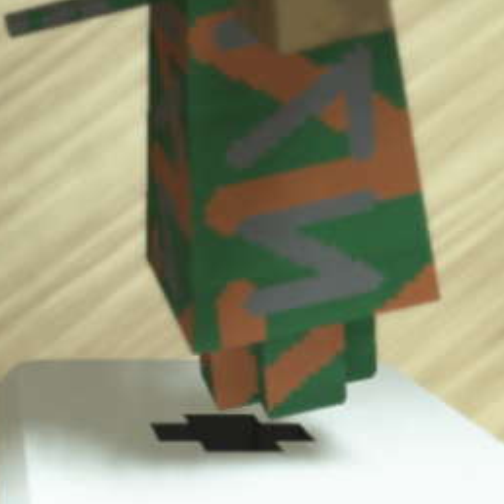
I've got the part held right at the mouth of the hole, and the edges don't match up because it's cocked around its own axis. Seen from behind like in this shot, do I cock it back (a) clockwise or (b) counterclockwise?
a
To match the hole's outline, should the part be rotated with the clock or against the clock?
with
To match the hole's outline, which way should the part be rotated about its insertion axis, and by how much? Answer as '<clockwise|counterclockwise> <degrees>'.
clockwise 2
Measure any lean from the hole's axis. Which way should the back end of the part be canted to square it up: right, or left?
It should be canted right.
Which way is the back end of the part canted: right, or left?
It's canted left.
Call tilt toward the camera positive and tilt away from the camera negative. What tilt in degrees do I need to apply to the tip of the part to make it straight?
+15°
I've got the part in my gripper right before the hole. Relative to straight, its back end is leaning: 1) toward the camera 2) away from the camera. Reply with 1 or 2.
1
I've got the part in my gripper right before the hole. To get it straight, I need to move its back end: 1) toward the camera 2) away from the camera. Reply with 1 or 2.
2
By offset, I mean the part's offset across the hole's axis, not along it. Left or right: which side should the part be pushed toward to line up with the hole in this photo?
left
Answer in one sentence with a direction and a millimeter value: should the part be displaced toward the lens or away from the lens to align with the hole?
It should be displaced 2 mm away from the lens.
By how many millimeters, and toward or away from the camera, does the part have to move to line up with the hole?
2 mm away from the camera.
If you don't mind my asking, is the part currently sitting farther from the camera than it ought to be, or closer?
closer
